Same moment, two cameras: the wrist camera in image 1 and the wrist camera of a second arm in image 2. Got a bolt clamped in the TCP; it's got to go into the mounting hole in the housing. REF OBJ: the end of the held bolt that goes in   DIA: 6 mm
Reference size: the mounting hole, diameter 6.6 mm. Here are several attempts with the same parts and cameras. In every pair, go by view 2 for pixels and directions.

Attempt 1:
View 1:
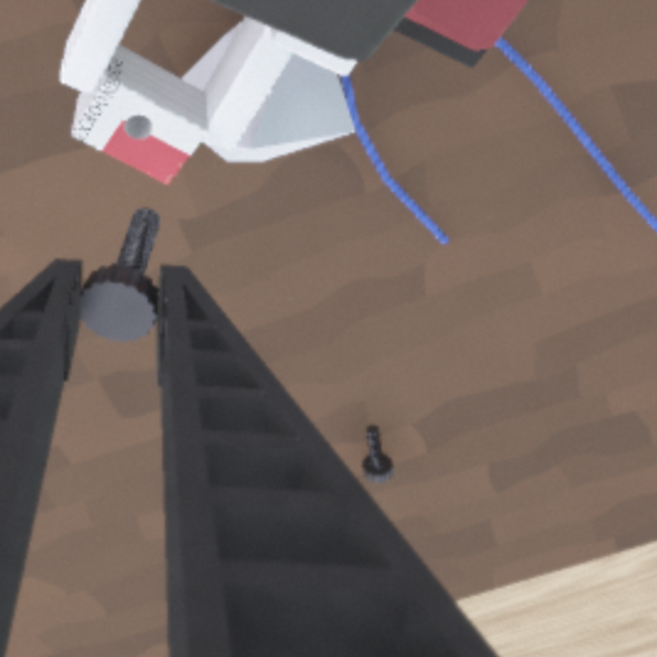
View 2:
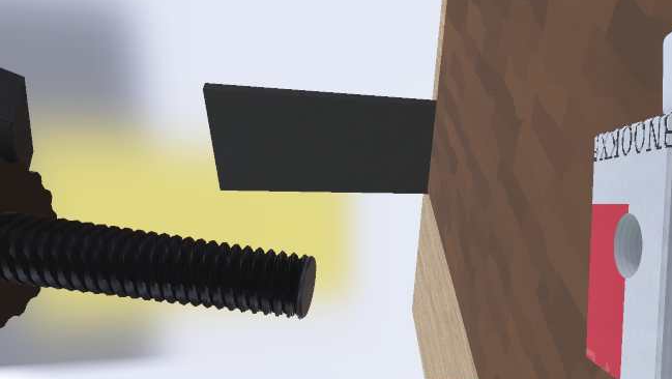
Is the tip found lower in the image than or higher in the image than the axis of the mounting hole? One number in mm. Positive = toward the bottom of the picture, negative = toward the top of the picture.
+4.0
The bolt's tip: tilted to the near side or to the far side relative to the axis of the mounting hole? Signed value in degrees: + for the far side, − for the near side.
-4
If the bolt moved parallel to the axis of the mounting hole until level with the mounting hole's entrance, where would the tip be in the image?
[617, 284]
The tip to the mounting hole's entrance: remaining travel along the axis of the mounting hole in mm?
30.3 mm

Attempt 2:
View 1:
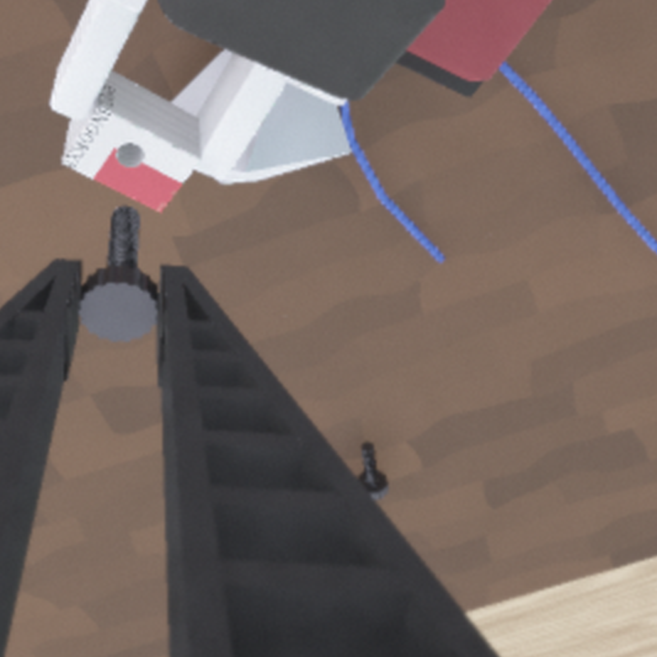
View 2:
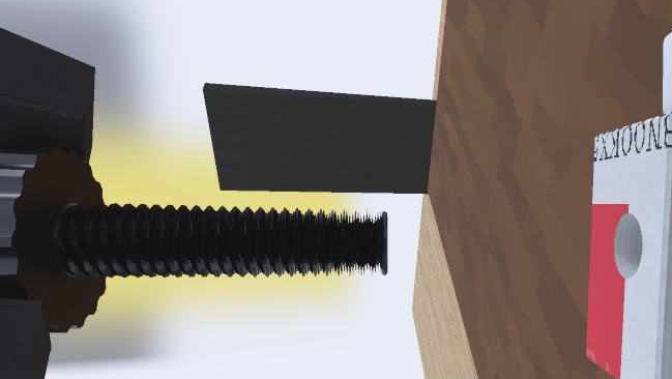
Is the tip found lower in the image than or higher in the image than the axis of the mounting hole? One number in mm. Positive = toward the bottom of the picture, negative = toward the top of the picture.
0.0
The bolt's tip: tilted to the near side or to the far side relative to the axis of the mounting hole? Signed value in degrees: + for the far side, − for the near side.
0
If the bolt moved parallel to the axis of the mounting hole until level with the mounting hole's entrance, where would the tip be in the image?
[627, 245]
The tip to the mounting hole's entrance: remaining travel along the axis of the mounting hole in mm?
23.5 mm

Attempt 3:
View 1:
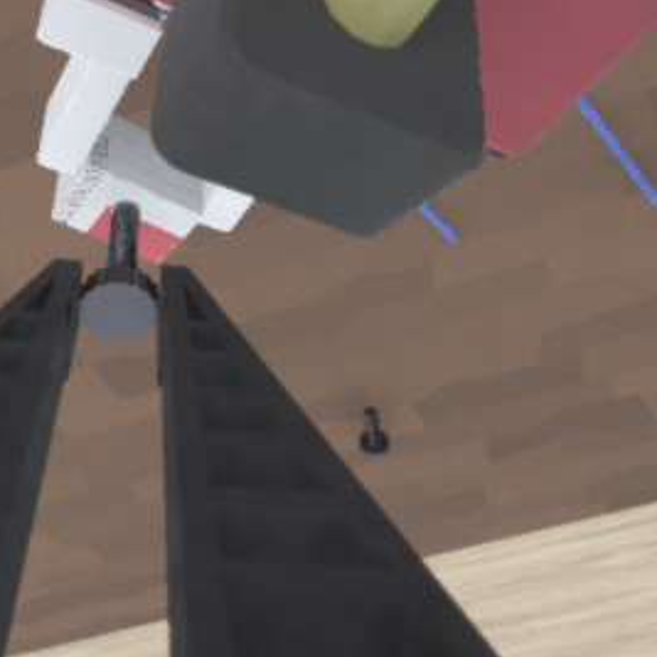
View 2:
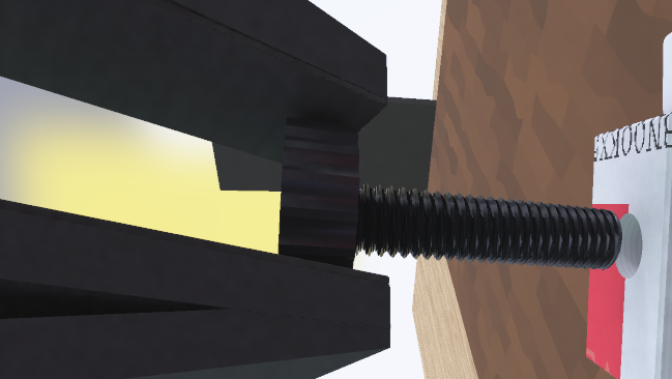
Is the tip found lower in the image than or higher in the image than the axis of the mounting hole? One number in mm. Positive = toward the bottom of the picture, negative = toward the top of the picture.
-0.6
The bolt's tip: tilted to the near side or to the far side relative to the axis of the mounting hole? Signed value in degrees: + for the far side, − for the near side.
+8
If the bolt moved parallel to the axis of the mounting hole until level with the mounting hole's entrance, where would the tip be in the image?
[633, 240]
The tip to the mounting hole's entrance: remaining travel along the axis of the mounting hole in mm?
2.8 mm

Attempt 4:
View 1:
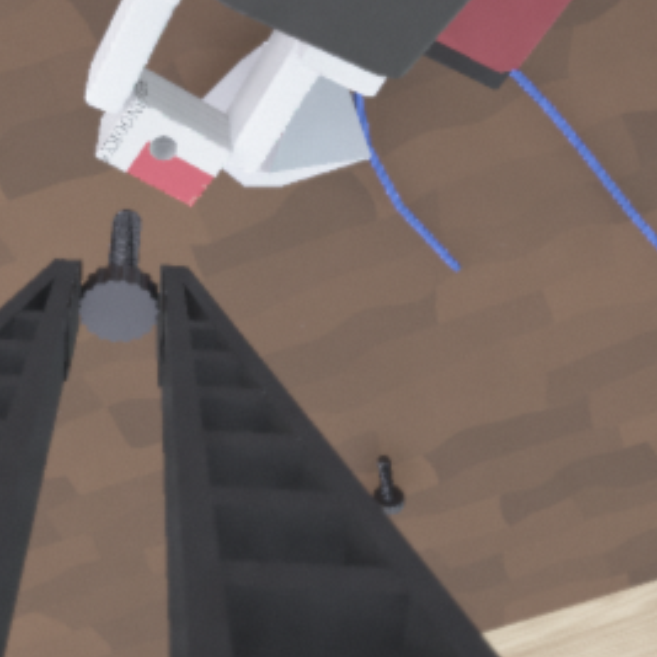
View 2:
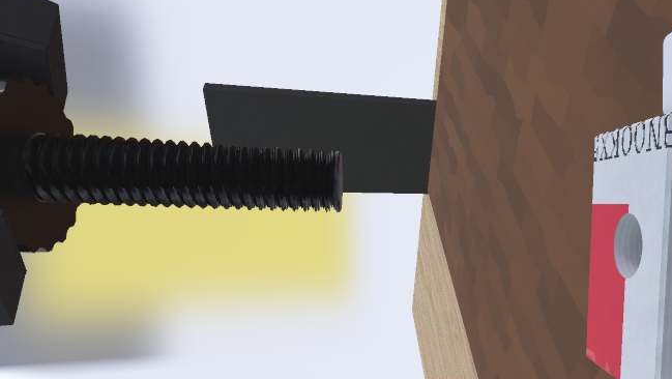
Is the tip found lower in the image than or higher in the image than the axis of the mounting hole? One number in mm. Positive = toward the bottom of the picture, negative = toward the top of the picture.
-5.5
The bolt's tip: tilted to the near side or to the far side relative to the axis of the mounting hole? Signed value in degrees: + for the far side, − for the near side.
0
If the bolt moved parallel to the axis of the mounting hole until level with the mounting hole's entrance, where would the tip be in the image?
[609, 192]
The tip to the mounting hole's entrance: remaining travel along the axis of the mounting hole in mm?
27.7 mm

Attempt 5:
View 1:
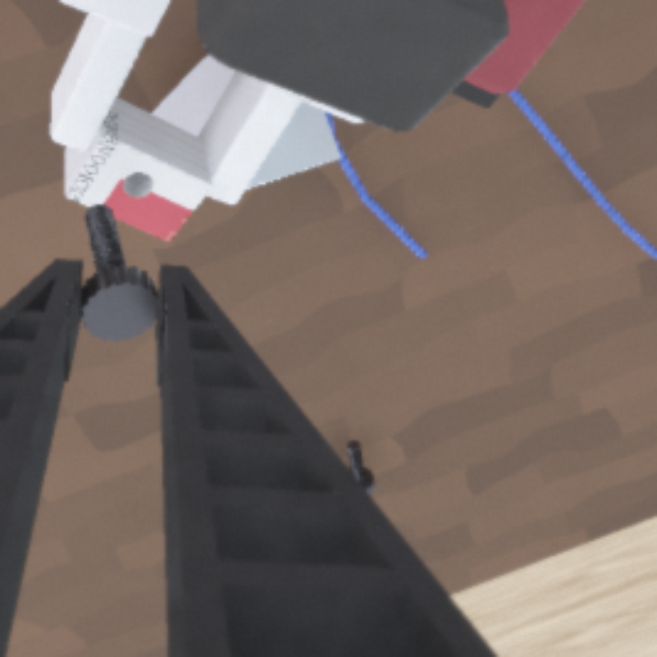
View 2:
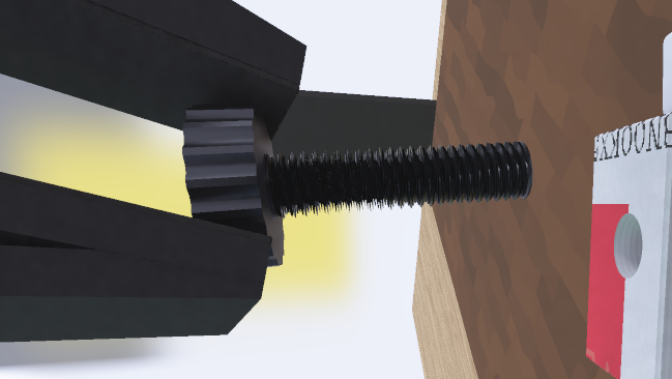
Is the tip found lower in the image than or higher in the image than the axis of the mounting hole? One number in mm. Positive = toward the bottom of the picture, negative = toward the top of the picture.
-7.4
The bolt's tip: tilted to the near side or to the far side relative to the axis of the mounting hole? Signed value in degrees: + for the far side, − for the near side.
+3
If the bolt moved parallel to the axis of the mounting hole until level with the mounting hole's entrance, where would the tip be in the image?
[612, 174]
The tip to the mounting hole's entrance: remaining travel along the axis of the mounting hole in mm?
9.8 mm

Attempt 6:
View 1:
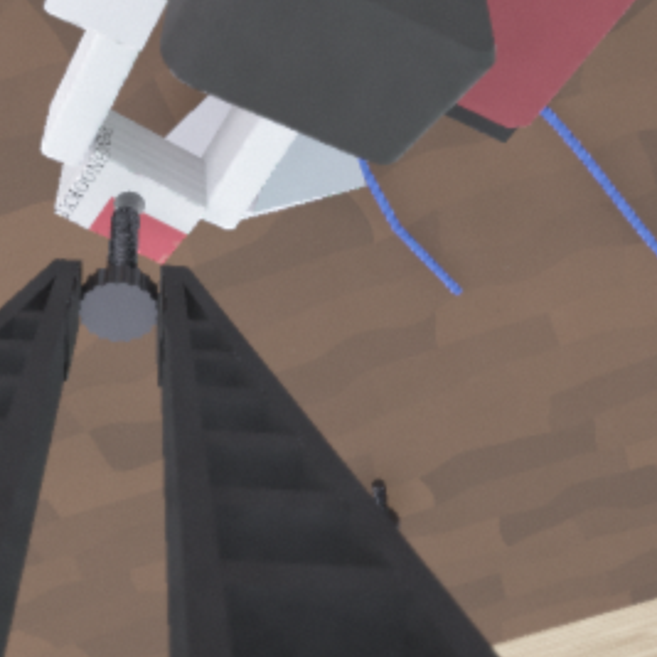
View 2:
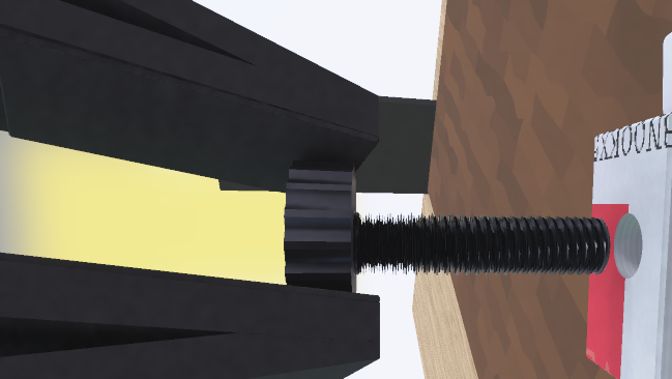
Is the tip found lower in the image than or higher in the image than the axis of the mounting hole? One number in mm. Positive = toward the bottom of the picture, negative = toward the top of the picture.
0.0
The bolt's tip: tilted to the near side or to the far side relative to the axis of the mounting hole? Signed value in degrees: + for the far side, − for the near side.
0
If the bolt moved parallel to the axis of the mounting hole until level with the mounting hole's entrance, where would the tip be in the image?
[620, 246]
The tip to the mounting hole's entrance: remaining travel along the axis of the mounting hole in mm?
2.4 mm
